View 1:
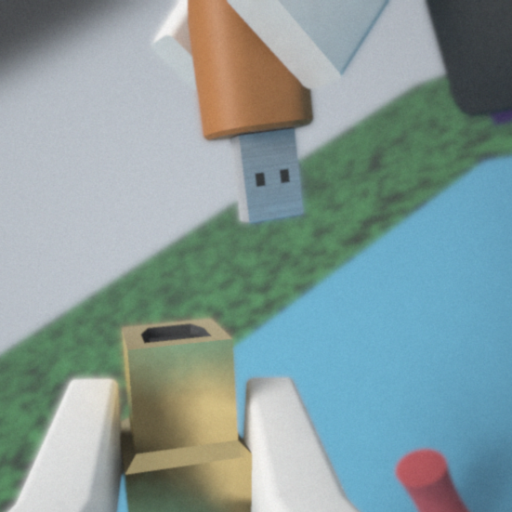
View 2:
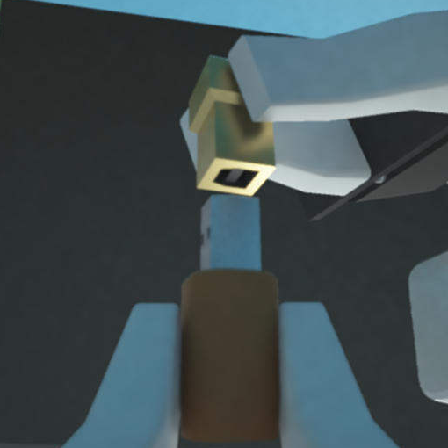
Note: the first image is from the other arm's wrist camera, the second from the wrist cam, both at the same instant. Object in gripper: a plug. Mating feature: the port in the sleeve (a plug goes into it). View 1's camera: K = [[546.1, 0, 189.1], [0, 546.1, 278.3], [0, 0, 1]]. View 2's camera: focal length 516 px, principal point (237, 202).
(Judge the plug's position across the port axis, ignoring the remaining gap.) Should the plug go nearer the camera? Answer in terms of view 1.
Yes
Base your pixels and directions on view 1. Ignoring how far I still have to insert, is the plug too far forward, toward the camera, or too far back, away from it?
It's too far back.
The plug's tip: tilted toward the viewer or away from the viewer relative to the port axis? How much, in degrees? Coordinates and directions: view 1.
Away, 2 degrees
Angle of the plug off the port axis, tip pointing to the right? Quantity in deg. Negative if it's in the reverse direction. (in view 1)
5
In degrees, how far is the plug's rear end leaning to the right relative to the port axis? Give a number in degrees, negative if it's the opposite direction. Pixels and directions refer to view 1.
-5
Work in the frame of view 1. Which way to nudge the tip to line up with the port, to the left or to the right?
Left
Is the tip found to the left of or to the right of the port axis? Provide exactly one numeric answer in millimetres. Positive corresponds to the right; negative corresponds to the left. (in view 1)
13.6
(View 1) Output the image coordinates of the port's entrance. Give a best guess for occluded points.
(173, 332)
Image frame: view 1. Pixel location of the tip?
(267, 218)
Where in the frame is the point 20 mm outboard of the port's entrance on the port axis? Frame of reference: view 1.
(163, 175)
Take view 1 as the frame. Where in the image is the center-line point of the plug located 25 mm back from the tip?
(246, 35)
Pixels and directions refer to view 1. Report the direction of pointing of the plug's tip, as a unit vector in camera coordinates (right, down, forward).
[0.14, 0.97, 0.18]
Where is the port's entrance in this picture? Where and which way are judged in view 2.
(234, 178)
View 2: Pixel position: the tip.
(228, 203)
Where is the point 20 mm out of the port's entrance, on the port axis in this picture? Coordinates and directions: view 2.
(237, 275)
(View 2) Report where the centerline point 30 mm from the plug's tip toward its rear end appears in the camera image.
(229, 408)
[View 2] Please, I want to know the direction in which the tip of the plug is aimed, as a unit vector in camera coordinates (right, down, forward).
[-0.01, -0.94, 0.35]
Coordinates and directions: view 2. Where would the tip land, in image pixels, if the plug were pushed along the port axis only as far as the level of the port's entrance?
(226, 131)
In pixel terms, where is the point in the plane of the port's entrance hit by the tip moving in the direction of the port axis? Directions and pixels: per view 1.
(271, 310)
